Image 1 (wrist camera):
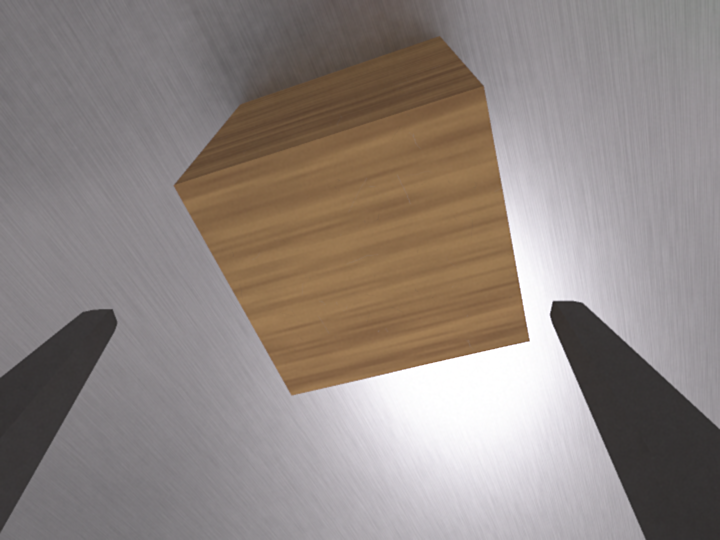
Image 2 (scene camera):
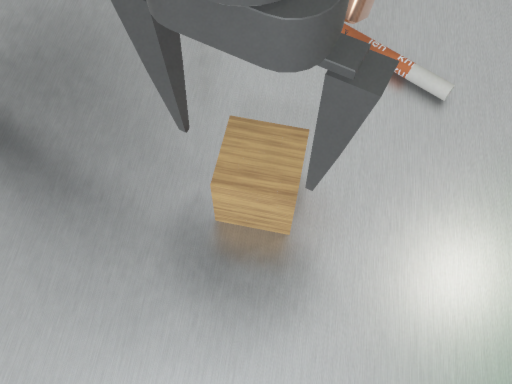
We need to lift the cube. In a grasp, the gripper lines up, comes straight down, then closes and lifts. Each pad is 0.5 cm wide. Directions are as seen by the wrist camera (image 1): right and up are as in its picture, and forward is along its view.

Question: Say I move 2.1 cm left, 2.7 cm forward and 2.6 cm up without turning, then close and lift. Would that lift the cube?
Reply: No

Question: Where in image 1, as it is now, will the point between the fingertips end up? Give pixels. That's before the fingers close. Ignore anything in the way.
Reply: (259, 205)

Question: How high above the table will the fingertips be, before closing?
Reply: 2.6 cm
